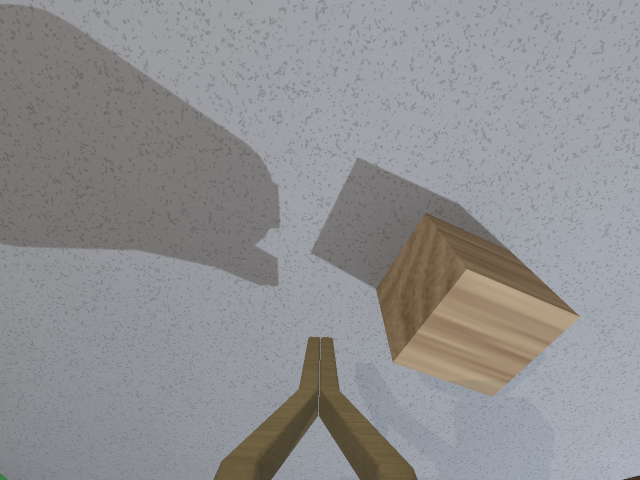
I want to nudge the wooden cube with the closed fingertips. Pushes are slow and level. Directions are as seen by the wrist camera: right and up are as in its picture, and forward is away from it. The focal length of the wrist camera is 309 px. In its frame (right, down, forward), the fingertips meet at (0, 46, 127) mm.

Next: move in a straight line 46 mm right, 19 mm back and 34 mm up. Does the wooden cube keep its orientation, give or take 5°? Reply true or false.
false
